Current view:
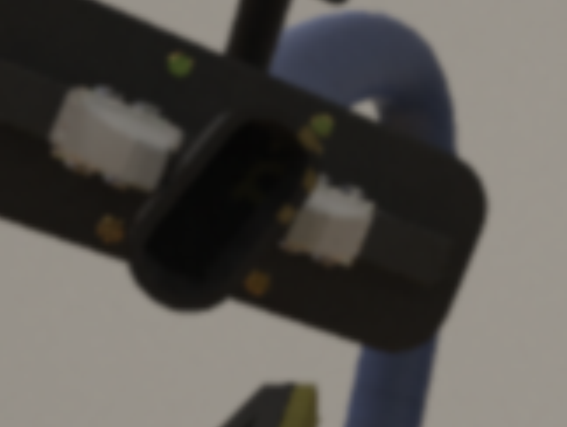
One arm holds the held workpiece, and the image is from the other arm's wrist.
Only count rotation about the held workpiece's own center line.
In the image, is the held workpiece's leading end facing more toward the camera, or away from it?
toward
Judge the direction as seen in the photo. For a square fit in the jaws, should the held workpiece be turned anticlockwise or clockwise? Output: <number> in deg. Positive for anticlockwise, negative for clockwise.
16
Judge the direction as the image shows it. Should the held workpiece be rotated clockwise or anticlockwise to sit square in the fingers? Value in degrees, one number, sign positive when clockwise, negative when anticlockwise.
-16
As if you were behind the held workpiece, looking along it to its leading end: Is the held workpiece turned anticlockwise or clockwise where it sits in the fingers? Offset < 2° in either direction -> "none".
anticlockwise
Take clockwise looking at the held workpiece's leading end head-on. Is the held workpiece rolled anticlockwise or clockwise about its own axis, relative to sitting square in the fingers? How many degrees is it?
16° clockwise
